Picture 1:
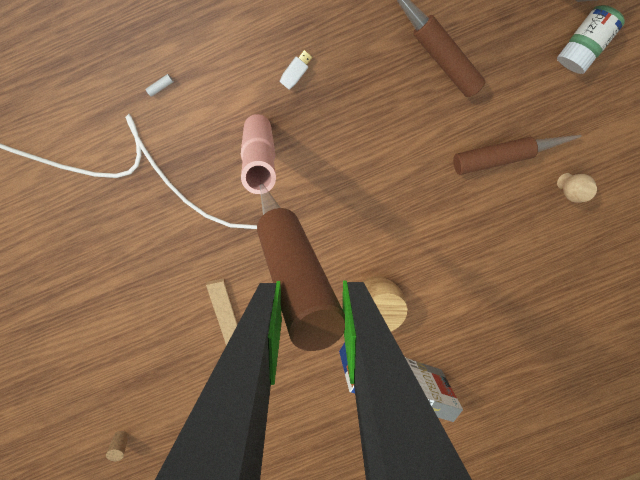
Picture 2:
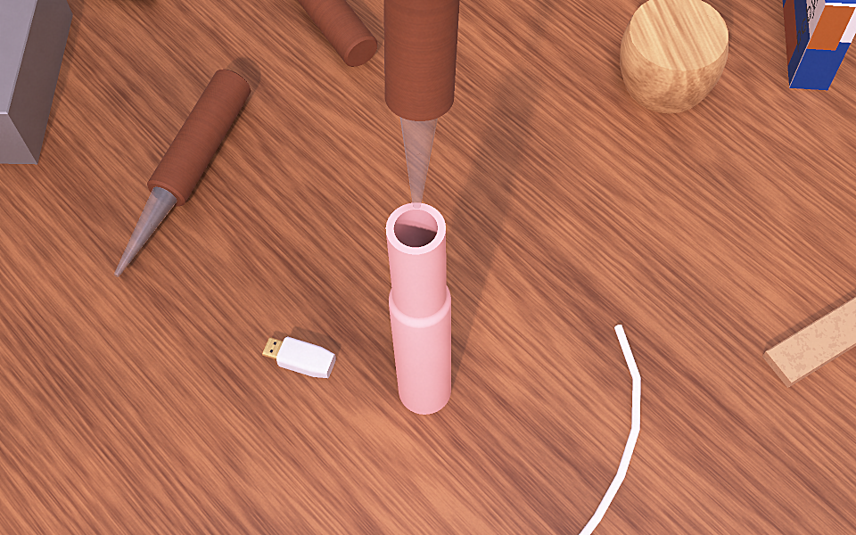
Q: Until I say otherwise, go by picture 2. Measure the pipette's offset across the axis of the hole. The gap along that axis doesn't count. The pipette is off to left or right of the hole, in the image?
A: Right

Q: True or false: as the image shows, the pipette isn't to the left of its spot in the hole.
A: True

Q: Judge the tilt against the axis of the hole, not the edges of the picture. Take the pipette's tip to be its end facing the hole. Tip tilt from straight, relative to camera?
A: 10° toward the camera.

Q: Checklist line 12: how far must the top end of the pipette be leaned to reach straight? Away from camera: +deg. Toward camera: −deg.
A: -10°

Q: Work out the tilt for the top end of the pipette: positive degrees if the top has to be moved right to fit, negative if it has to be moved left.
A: -3°

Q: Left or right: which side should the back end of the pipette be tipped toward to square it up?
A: Left

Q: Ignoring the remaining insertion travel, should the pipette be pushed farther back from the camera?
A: No.
